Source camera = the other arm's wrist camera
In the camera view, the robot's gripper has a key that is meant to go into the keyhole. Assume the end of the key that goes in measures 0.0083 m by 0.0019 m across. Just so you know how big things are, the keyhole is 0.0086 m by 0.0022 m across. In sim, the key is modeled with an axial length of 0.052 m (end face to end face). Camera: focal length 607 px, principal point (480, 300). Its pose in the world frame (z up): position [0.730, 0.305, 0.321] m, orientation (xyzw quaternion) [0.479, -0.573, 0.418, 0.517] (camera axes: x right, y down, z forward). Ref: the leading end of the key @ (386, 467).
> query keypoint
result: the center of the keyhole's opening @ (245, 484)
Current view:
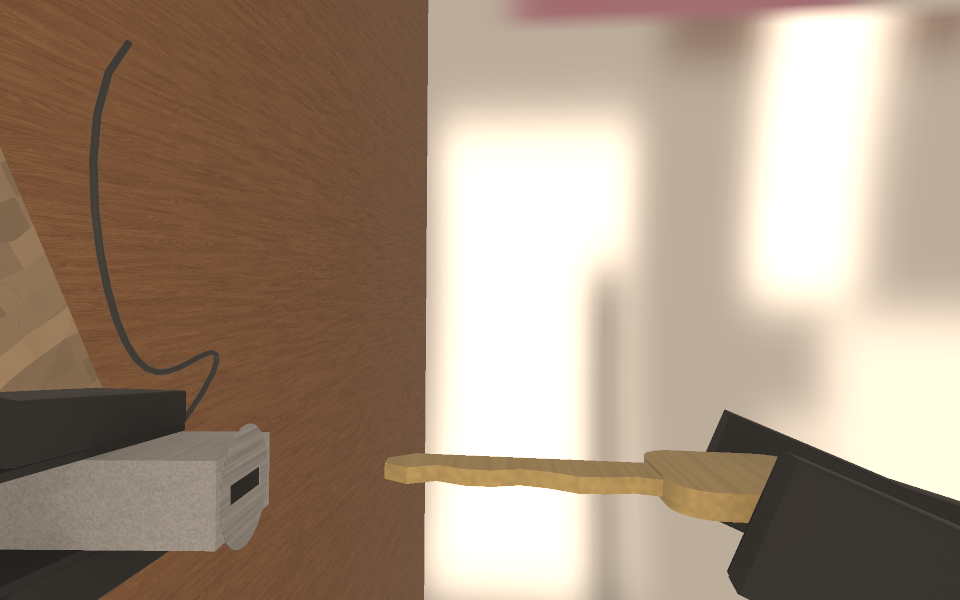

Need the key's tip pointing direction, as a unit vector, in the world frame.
[0.03, 0.07, -1.00]
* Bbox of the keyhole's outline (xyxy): [230, 466, 259, 505]
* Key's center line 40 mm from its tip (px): (718, 482)
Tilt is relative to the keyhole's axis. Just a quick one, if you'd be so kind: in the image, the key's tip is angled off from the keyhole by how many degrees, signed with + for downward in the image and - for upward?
-2.0°
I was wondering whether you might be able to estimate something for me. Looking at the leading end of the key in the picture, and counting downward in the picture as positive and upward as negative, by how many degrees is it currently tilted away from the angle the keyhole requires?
-2.0°
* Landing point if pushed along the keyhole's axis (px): (253, 466)
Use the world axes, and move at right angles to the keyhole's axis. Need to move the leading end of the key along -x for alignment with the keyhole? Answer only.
Yes
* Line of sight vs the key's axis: 80.0 degrees
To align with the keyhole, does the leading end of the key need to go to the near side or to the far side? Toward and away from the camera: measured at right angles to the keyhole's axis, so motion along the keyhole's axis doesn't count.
Near side
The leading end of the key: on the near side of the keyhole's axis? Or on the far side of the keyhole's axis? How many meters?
Far side, 0.002 m
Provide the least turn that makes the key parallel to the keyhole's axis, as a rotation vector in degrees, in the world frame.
[2, 1, 0]
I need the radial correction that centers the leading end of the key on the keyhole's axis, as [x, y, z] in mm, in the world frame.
[-1.0, 2.7, 0.3]
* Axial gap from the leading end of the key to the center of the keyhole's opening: 0.016 m
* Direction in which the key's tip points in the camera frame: [-1.00, -0.03, 0.04]
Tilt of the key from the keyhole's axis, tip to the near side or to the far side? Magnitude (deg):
Far side, 1.0 degrees
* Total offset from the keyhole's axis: 0.003 m
